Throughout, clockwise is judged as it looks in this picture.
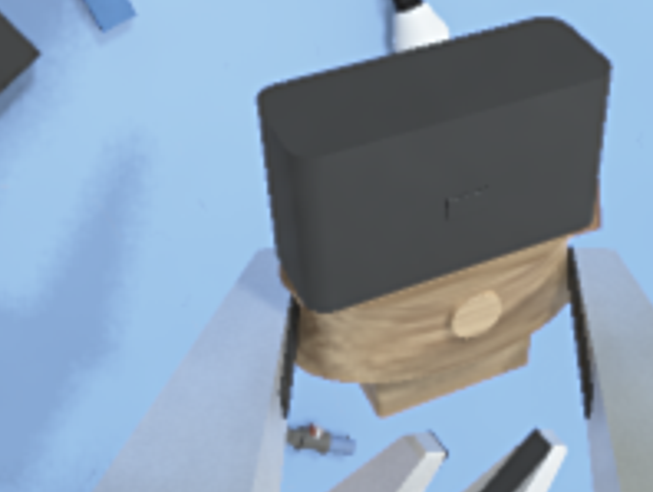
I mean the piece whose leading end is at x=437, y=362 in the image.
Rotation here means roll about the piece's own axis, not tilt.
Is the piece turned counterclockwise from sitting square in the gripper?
yes
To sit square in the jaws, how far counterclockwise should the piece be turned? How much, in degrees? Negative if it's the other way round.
-26
